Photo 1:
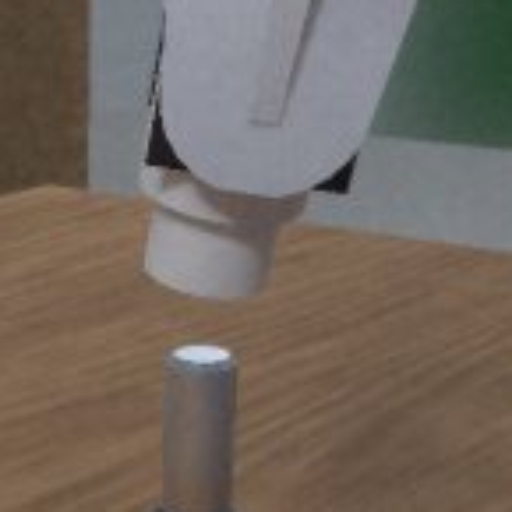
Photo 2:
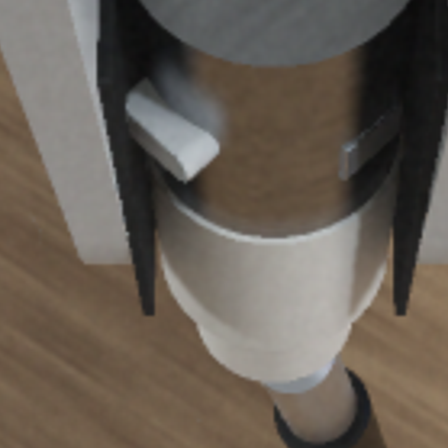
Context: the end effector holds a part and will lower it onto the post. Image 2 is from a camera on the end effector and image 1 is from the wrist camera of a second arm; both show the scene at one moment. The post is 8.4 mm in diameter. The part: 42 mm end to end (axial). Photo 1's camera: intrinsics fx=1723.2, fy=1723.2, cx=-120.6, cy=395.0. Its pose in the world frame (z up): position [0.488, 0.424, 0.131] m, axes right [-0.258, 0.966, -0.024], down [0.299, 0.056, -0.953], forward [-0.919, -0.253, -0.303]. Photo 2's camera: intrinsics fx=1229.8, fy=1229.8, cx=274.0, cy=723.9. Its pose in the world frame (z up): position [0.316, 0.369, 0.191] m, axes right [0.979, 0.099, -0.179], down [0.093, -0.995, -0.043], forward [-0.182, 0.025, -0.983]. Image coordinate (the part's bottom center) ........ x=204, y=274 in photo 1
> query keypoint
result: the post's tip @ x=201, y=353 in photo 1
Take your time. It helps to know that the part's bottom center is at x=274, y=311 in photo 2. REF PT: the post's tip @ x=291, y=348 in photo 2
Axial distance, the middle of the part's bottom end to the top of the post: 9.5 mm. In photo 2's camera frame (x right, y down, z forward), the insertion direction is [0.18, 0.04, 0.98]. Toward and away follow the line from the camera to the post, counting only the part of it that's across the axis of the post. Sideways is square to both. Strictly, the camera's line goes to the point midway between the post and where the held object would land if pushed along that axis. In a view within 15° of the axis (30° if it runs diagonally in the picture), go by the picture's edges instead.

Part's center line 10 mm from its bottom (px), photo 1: x=221, y=193
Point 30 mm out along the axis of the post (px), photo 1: x=210, y=94
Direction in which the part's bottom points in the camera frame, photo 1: [-0.10, 0.87, 0.48]
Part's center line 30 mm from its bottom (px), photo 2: x=274, y=75
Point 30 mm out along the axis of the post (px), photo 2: x=224, y=208
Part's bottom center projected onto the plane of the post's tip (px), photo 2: x=291, y=347
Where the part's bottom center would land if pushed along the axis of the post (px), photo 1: x=202, y=353
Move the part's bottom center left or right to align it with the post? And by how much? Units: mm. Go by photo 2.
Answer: 0 mm
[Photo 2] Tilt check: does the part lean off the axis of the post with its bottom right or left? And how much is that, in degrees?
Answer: Left, 12.9°
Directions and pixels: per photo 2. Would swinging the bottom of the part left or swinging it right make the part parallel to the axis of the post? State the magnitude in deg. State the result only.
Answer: Right, 12.9°
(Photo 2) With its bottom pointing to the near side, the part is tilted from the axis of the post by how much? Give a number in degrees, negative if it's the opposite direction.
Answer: 3.6
